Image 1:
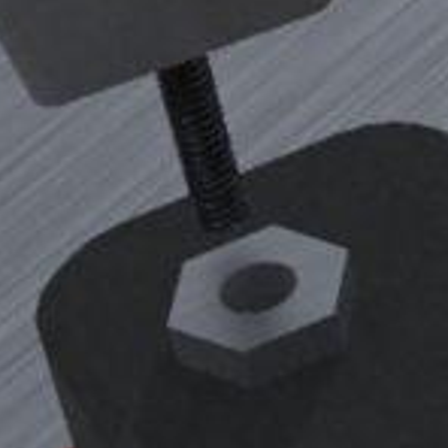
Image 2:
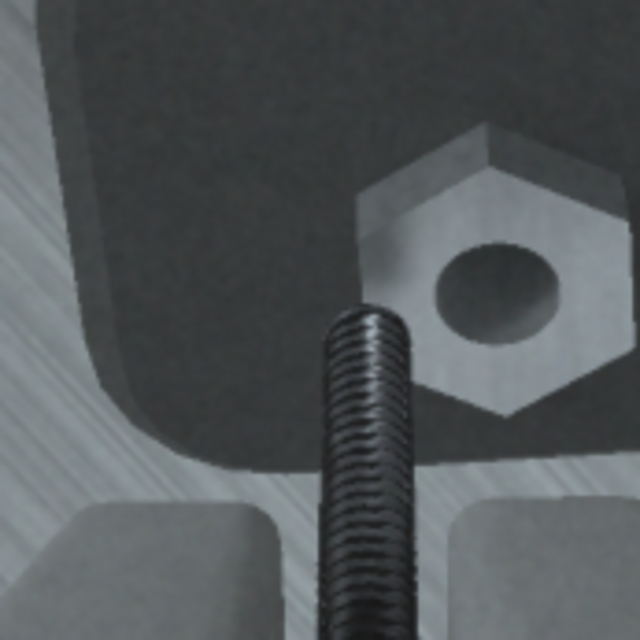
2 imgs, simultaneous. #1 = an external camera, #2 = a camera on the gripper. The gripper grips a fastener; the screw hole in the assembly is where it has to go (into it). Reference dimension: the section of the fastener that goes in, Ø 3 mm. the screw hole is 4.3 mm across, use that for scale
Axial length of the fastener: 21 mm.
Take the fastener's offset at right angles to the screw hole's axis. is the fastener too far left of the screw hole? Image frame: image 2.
yes
